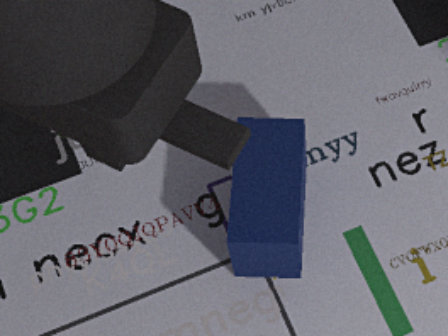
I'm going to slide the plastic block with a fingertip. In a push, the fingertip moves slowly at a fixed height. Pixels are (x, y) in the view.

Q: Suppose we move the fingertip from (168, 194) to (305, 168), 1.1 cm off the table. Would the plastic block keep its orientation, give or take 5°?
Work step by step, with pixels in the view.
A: In the view, it goes mostly right.
The center of mass is at (269, 198). Projected to the push's height, it's at (270, 207).
The push's line passes above the center of mass.
Pushing right, above the center of mass, turns it clockwise.
Answer: No.
